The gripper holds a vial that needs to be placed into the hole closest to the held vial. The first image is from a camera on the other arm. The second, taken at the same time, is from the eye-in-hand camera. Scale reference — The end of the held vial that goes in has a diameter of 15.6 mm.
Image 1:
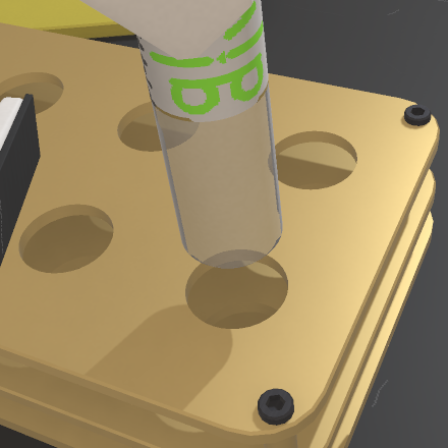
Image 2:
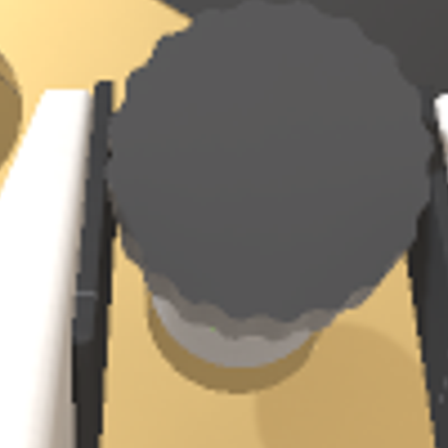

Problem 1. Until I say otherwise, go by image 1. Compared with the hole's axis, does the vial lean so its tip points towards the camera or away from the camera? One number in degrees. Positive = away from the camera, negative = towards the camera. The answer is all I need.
0

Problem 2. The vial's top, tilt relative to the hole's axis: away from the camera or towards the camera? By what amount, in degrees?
0°

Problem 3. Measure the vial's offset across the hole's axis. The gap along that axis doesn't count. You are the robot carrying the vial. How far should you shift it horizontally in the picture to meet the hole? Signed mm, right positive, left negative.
-1 mm
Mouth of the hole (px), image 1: (236,287)
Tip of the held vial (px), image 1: (232,233)
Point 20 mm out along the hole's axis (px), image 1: (222,198)
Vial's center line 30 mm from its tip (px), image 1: (207,73)
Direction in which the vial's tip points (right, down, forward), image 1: [0.09, 0.74, 0.67]
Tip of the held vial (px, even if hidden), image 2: (240,278)
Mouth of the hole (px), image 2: (236,302)
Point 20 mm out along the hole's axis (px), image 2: (242,274)
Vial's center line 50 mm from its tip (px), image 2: (264,180)
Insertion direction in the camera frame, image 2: [-0.04, 0.13, 0.99]
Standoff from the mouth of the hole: 12 mm
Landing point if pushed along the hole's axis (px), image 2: (236,296)
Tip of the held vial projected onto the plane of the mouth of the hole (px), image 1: (240,286)

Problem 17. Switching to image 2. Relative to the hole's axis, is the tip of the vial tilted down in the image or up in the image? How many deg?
0°
